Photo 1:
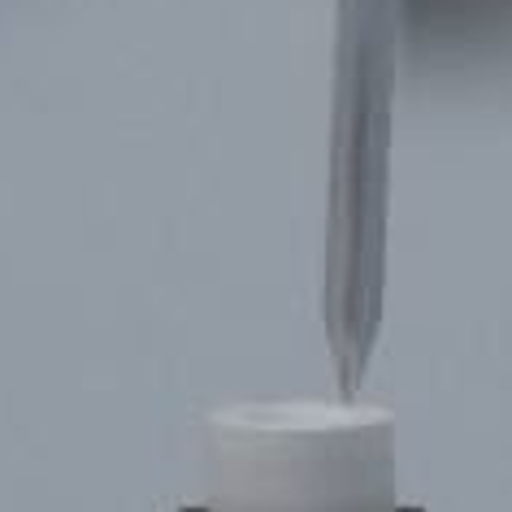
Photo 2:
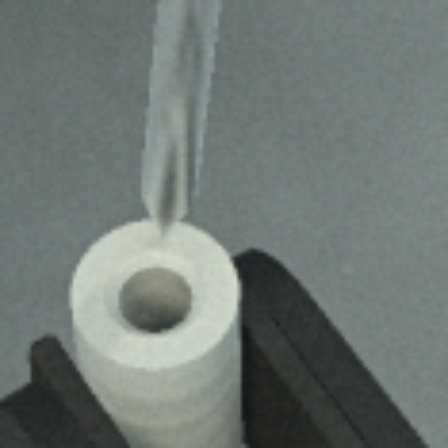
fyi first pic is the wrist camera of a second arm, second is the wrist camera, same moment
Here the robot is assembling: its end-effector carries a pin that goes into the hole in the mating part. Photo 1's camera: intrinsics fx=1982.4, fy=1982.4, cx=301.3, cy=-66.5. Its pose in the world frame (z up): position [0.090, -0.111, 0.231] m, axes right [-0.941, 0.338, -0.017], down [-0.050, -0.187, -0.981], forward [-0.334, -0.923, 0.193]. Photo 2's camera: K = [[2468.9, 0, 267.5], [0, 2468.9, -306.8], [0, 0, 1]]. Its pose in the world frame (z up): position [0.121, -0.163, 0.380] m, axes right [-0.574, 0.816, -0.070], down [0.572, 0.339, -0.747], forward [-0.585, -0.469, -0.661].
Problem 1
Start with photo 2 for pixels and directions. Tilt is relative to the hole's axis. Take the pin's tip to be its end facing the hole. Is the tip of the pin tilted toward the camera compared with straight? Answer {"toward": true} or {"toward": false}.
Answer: {"toward": false}
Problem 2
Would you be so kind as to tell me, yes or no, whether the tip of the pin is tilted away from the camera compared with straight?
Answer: Yes
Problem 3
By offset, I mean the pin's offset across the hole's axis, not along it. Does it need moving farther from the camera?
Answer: No.
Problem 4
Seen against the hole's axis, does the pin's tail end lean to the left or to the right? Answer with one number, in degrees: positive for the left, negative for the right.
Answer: -5
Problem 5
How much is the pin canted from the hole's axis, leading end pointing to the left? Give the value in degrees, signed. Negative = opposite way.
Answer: 5
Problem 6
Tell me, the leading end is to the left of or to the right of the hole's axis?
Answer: right
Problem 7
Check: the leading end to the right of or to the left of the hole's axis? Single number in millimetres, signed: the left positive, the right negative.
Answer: -1.0
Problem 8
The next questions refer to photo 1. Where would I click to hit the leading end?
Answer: [348, 404]
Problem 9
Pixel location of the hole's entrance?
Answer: [300, 415]
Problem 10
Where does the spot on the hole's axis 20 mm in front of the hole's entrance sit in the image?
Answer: [298, 118]
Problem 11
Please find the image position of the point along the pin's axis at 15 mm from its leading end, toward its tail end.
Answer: [357, 188]
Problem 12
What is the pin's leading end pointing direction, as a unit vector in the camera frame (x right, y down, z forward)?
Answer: [-0.05, 1.00, -0.01]
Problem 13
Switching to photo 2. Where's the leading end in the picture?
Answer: [164, 233]
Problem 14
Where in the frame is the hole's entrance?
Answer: [154, 292]
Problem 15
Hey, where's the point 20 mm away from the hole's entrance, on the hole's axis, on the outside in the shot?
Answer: [144, 140]
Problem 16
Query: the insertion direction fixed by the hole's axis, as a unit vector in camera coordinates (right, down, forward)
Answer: [0.00, 0.70, 0.72]
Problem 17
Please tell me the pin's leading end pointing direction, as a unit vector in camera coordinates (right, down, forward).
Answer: [-0.09, 0.67, 0.74]
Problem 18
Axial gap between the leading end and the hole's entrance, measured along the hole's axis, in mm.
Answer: 0.2 mm
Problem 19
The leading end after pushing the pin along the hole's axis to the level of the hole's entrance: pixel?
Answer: [164, 234]
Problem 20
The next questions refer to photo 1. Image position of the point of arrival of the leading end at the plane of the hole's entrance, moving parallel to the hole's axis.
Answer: [348, 406]
